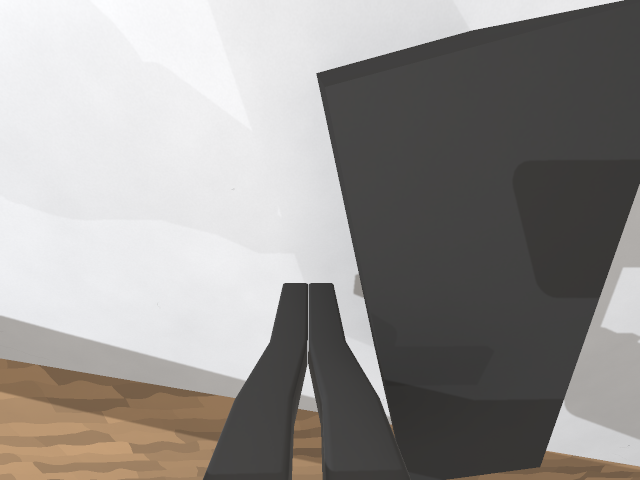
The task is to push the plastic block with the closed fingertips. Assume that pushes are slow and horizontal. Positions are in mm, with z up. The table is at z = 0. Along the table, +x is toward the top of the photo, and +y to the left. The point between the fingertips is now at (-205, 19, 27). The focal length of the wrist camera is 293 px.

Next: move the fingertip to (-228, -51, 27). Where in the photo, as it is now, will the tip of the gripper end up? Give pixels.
(464, 330)

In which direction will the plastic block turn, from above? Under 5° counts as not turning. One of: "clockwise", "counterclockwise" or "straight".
counterclockwise
